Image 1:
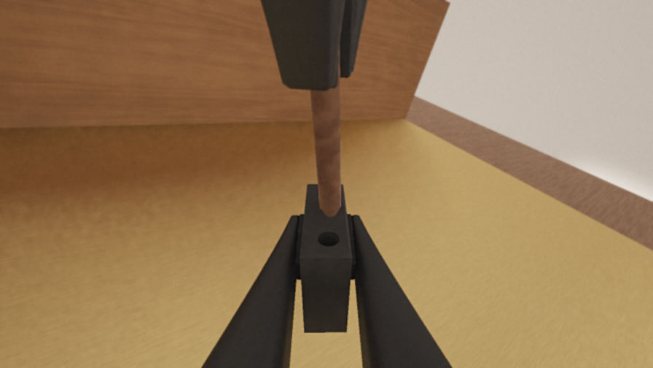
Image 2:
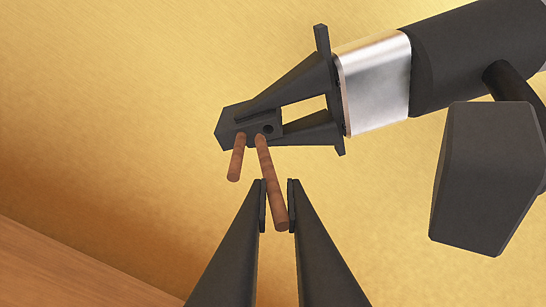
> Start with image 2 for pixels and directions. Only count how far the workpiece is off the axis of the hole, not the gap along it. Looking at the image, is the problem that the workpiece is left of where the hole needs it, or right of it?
It's left of it.

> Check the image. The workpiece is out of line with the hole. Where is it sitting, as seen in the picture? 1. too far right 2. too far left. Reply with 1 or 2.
2

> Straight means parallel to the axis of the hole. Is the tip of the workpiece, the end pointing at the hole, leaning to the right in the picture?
No

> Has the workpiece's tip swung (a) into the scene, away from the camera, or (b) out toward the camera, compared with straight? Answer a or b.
a

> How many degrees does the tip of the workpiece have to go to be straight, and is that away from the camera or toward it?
2°, toward the camera

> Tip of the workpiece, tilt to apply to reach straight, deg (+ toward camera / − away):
2°

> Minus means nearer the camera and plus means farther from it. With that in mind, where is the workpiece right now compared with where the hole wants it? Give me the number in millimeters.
+1.6 mm

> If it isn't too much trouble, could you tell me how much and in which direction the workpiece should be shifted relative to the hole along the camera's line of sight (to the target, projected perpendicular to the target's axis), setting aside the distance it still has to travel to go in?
1.6 mm toward the camera
